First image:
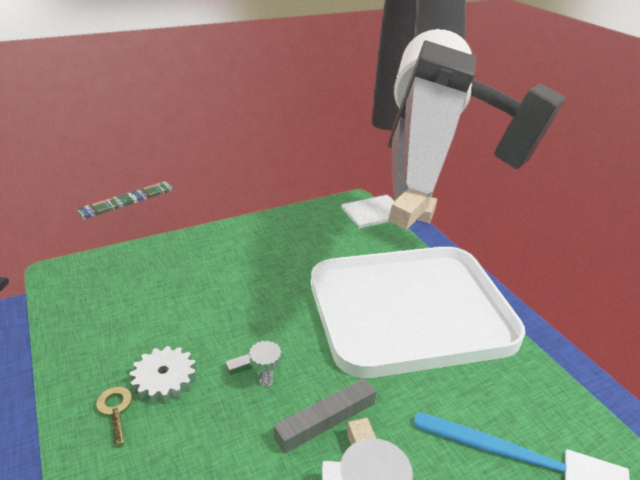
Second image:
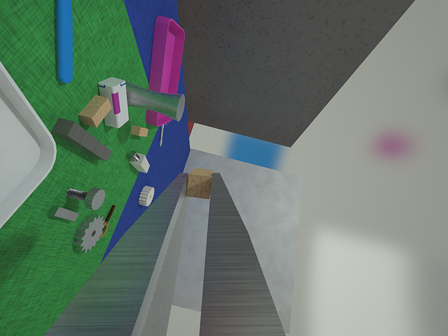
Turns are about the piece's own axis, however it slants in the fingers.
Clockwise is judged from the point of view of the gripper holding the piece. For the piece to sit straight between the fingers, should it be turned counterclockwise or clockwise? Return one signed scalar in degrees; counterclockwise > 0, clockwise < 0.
7
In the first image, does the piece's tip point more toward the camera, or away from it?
toward
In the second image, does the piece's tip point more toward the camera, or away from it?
away
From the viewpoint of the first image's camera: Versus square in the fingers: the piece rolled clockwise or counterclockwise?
counterclockwise
